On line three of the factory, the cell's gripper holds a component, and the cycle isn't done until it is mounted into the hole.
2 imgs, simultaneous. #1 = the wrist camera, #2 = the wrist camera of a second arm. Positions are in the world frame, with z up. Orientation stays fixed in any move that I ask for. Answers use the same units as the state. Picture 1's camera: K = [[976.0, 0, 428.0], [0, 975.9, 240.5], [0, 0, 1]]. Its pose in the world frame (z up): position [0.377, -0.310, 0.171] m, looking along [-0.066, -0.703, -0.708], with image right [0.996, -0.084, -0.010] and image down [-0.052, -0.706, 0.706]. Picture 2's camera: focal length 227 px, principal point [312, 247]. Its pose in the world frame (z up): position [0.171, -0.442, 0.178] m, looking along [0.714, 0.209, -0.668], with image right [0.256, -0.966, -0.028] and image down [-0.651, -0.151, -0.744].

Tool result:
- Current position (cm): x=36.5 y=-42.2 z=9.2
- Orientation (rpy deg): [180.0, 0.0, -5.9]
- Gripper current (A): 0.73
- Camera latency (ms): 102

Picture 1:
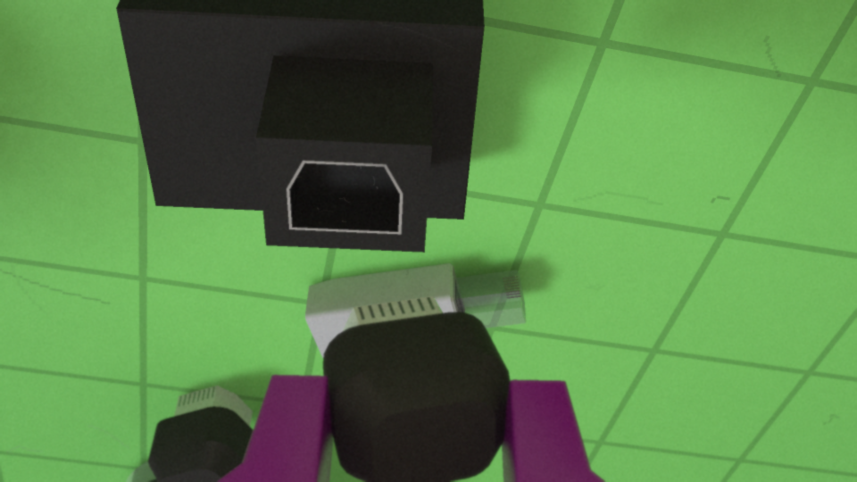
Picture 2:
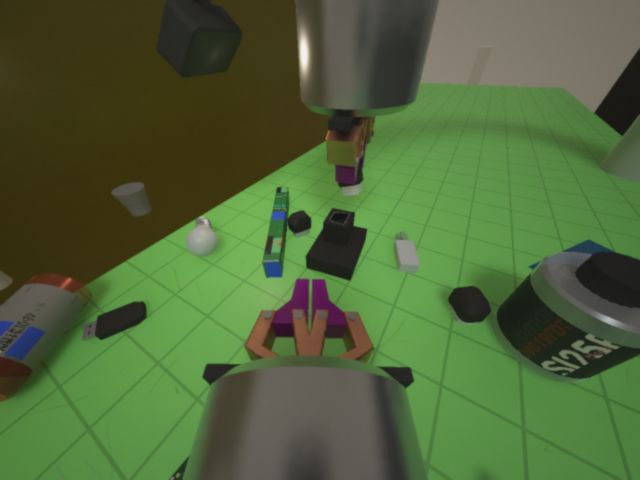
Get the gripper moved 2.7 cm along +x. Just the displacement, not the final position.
x=2.7 y=0.0 z=0.0
